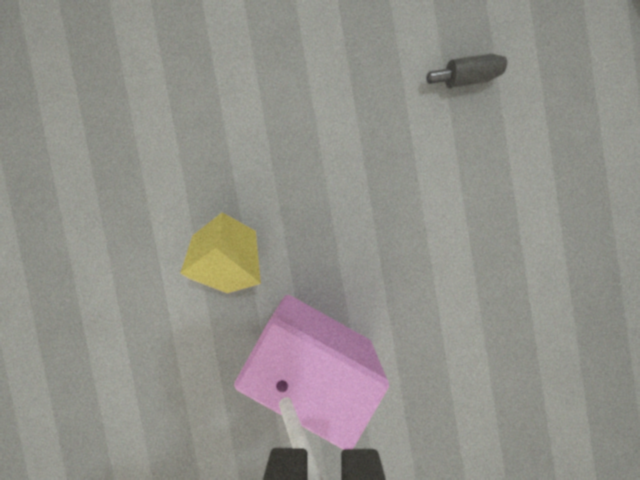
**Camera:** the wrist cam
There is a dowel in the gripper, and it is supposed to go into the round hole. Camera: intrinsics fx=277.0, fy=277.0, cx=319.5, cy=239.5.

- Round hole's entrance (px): (282, 386)
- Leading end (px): (285, 403)
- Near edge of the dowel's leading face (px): (286, 397)
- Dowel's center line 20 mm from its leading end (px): (300, 444)
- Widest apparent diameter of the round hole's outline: 13 px
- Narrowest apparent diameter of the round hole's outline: 12 px
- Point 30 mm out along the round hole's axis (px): (265, 447)
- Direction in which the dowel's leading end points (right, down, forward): [-0.34, -0.05, 0.94]
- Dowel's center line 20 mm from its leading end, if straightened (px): (275, 446)
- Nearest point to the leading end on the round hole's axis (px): (280, 393)
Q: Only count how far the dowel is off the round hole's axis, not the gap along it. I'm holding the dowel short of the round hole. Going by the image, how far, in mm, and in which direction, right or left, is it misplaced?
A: 3 mm, right
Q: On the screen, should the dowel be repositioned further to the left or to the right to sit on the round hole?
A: It should be repositioned further to the left.
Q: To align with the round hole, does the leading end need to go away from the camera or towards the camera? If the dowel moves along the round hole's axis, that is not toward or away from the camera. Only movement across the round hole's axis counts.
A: Towards
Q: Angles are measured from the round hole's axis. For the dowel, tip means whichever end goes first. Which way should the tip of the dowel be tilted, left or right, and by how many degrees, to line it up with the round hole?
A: Right, 20 degrees
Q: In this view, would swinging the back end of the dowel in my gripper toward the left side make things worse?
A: No
